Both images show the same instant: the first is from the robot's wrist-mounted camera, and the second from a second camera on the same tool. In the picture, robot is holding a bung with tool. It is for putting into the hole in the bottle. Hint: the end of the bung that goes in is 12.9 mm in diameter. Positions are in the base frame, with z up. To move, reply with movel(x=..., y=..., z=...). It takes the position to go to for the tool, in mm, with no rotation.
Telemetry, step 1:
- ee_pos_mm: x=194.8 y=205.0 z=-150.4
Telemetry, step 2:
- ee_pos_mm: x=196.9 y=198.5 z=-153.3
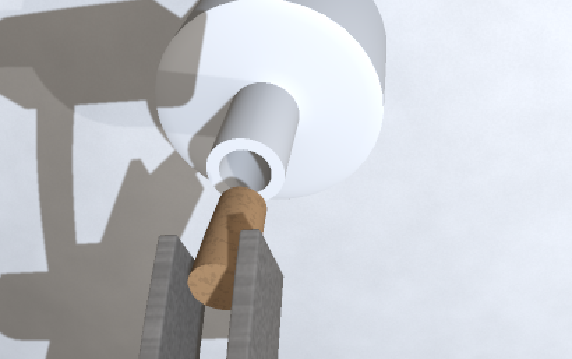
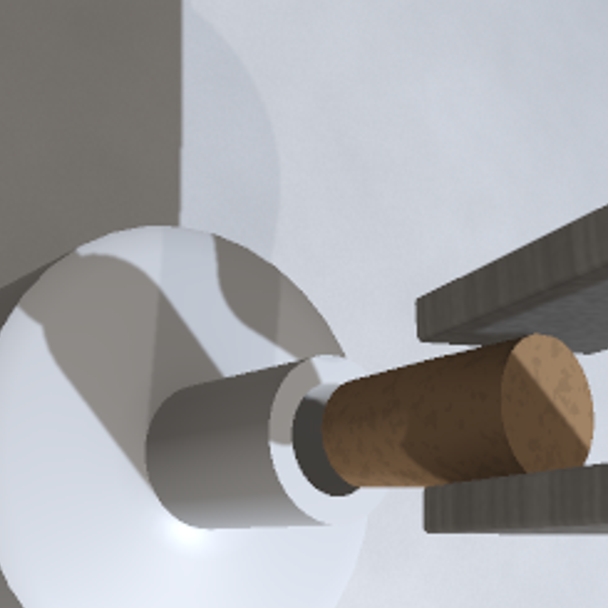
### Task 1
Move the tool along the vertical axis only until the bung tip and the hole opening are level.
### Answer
movel(x=196.9, y=198.5, z=-162.2)
